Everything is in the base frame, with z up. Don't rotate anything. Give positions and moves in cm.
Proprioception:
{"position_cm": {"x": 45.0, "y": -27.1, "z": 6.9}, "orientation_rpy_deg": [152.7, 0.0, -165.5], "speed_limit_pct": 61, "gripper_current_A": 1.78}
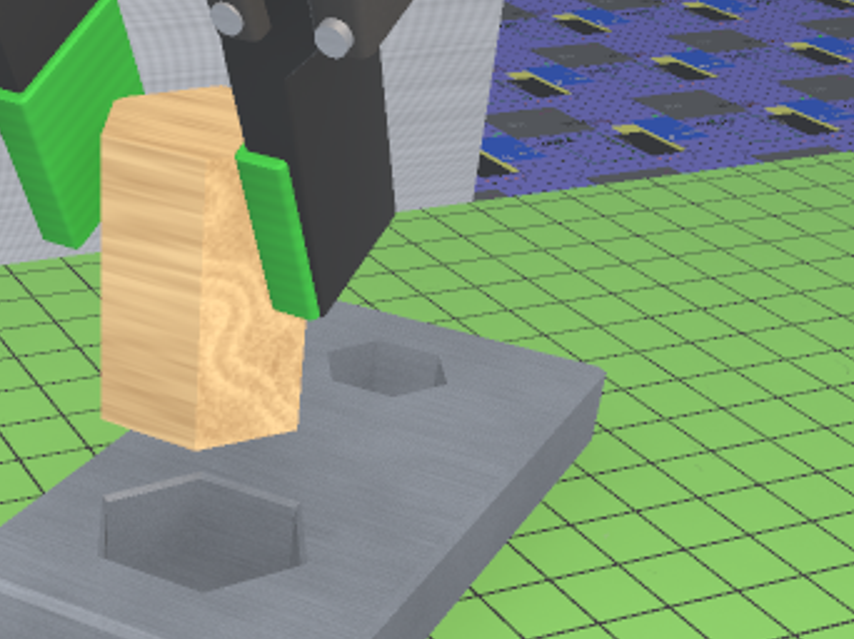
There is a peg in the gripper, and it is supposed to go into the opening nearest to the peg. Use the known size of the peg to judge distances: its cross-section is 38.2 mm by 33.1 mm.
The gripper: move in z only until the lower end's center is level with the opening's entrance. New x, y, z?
{"x": 45.0, "y": -27.1, "z": 4.8}
